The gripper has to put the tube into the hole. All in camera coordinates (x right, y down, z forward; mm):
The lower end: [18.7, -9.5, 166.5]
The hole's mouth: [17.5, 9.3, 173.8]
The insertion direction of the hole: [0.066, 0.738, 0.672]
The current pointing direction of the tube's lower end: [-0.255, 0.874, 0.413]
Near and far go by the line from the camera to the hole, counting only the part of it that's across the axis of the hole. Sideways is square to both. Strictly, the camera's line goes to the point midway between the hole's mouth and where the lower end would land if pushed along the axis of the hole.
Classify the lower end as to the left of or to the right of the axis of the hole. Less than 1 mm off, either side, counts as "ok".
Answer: Right

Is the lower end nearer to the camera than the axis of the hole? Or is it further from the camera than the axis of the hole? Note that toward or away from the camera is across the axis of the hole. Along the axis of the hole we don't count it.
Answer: Further

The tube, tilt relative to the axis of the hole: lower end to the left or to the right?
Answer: Left

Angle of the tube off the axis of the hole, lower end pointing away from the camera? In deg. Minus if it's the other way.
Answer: -19
